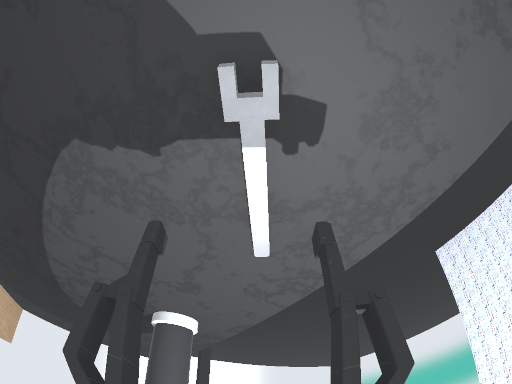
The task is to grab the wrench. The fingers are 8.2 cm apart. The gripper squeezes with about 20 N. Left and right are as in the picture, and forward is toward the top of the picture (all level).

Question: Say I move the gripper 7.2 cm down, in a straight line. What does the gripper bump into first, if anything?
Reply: The table
